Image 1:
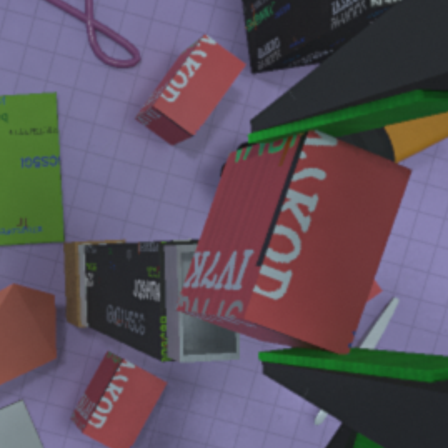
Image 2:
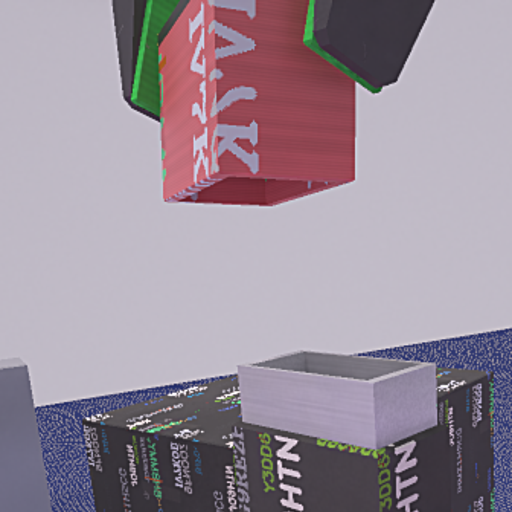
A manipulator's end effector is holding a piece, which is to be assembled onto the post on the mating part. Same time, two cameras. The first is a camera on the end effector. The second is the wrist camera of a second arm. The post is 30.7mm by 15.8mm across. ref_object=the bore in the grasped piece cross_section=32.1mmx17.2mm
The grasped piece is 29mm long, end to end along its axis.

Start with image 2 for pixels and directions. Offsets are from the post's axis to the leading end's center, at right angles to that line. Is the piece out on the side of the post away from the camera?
Yes
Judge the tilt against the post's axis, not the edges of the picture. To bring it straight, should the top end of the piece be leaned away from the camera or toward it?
Lean it 5 degrees toward the camera.
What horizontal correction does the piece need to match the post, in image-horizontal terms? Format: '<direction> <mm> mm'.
right 12 mm
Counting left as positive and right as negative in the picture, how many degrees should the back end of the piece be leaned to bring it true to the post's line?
4°
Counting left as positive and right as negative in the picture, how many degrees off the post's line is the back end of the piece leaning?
-4°
